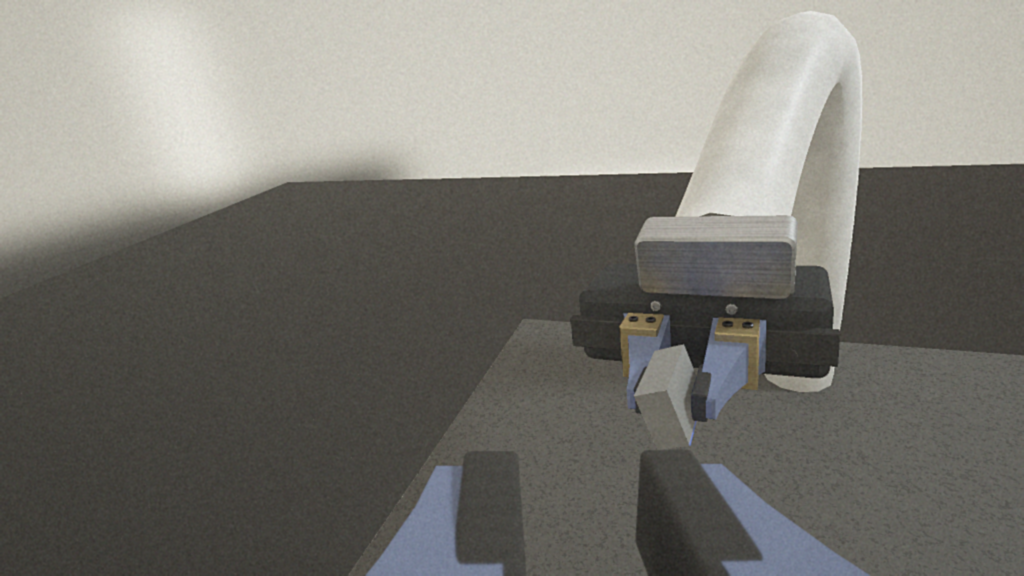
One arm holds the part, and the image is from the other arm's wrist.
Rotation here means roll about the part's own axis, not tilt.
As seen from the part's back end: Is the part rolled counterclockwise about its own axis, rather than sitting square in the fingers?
No
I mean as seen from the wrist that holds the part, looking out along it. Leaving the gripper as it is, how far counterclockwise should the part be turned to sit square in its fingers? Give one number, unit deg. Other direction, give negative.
18
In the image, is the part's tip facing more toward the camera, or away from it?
Toward
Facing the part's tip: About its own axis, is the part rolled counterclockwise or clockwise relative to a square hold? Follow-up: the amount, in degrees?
18 degrees counterclockwise
